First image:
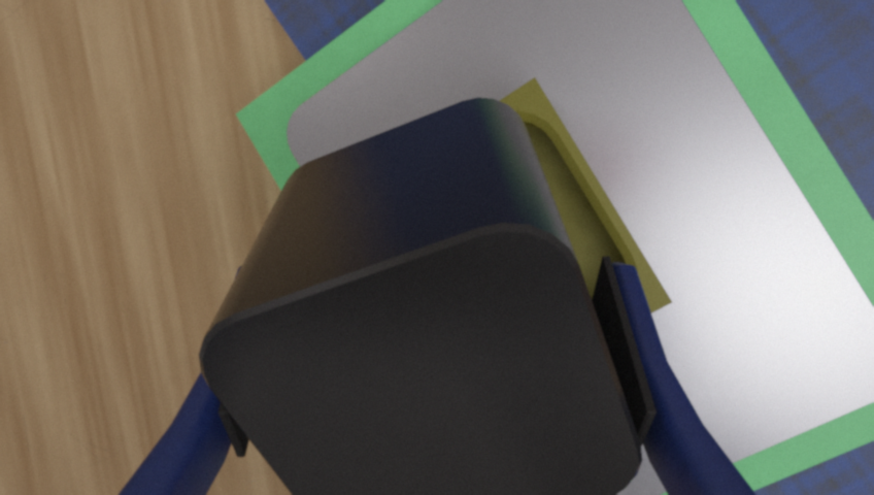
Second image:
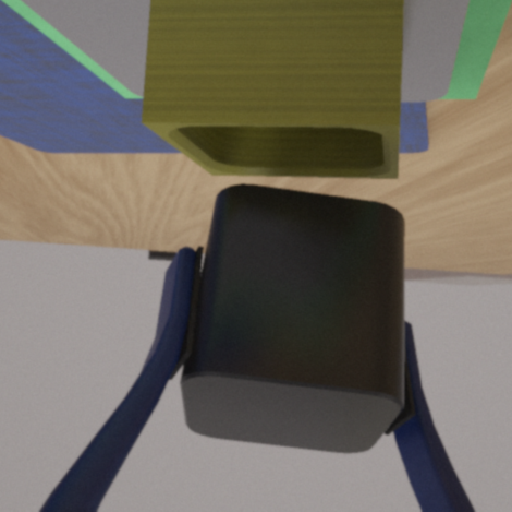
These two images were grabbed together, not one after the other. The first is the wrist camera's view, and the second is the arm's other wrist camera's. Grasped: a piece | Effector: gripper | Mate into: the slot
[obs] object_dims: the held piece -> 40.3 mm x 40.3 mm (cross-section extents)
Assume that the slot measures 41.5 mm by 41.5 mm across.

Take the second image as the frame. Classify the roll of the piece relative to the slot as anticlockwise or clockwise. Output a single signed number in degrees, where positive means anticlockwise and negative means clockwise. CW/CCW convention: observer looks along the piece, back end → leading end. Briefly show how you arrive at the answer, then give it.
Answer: Across its leading end, its midline runs from [217, 231] to [388, 254]
Matched to the slot, that would run from [219, 241] to [390, 244]
So it's rolled about 13° clockwise
So: -13
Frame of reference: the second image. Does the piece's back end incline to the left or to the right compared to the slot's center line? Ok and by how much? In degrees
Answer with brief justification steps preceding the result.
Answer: Leading end at [303, 243]
30 mm back along its center line: [290, 367]
If it were straight, that would be at [296, 376]
The difference has a component of 7.1 px to the left
At about 4.69 px/mm, that's 7.1 / 4.69 = 1.5 mm
Its back end leans asin(1.5 / 30) = 3° that way, so its leading end points to the right
So: 3° left
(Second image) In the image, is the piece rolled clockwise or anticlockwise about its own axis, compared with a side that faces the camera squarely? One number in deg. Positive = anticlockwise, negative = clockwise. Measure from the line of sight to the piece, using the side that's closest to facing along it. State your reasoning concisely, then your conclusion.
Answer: Across its leading end, its midline runs from [217, 231] to [388, 254]
Square to the camera, that would run from [218, 234] to [389, 251]
So it's rolled about 3° clockwise
So: -3
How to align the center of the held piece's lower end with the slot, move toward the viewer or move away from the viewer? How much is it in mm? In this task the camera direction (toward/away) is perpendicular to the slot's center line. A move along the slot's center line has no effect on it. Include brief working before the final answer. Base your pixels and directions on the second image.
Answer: Leading end at [303, 243], slot at [287, 155]
Gap along the axis ≈ 18.5 mm
Pushed straight in, it lands at [307, 163]
Its miss has a component of 7.0 px away from the viewer
Scale that way ≈ 1.0 px/mm
Offset = 7.0 / 1.0 = 7.0 mm
So: 7.0 mm toward
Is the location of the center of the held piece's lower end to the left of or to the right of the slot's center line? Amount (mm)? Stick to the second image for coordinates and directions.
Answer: 4.5 mm right
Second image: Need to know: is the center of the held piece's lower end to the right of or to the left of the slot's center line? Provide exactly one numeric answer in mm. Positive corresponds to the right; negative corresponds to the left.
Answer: +4.5
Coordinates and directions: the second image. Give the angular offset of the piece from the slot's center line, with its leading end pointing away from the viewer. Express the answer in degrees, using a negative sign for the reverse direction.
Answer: +26
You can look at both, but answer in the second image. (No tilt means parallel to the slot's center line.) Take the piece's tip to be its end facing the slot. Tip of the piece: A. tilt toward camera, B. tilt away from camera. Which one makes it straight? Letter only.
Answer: A
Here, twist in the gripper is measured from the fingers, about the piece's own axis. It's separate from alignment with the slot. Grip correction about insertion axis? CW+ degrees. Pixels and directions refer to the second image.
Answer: +22°
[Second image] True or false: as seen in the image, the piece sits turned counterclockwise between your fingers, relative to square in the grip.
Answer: True
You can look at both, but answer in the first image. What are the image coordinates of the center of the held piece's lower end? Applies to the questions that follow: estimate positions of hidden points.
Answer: [433, 239]
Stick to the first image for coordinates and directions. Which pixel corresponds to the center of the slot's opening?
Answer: [491, 254]
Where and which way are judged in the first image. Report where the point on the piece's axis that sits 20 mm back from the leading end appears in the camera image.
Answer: [433, 310]
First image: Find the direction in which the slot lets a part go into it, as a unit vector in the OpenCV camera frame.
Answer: [0.24, -0.11, 0.97]
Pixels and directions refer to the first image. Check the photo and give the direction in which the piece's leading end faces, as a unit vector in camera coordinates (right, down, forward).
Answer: [0.00, -0.49, 0.87]
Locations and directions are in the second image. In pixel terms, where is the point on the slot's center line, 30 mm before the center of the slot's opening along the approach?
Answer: [280, 292]
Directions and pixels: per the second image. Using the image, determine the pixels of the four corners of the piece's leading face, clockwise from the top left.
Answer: [218, 179], [409, 205], [370, 293], [217, 273]
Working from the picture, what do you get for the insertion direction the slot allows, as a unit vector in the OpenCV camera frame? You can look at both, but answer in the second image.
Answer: [0.05, -0.99, 0.10]
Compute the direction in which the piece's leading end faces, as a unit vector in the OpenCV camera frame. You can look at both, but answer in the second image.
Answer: [0.09, -0.84, 0.53]
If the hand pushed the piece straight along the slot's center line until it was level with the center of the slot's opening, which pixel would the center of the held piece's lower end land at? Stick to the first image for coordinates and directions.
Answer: [456, 229]
